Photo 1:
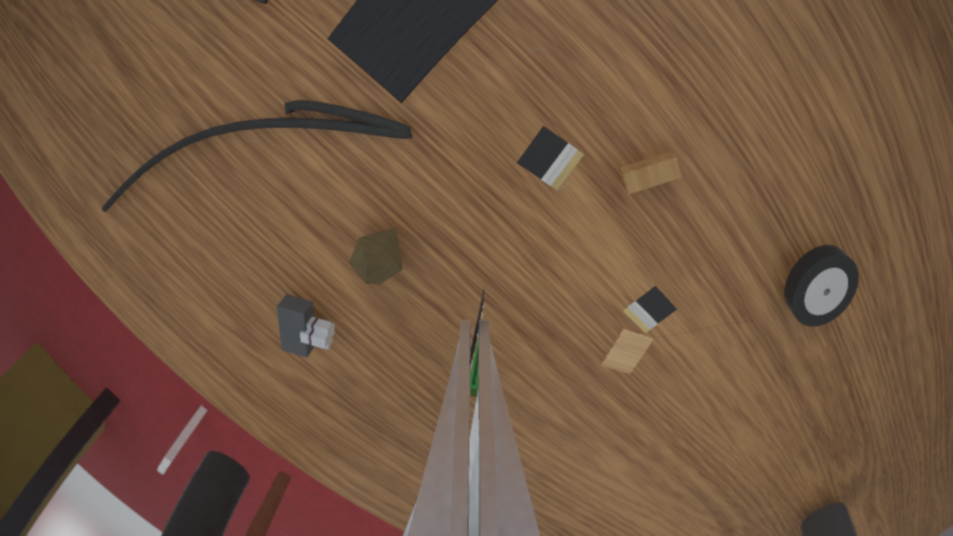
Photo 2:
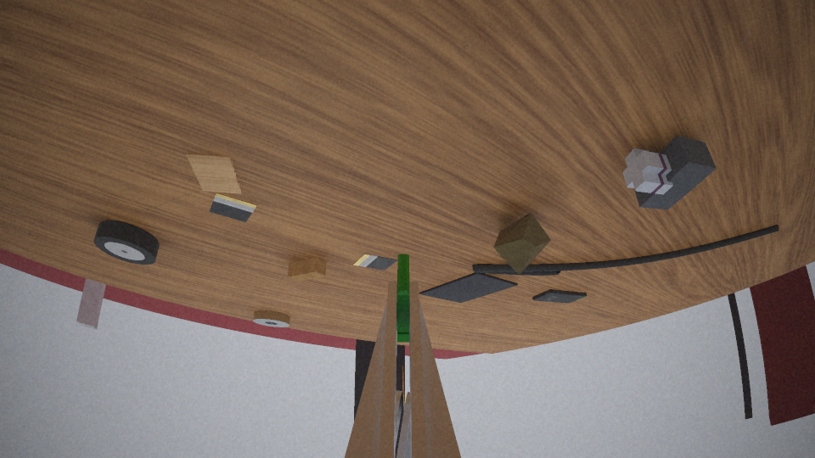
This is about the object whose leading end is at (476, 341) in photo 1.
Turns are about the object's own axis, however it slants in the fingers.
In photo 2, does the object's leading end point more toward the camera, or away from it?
Toward

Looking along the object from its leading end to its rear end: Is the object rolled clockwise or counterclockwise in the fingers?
Counterclockwise
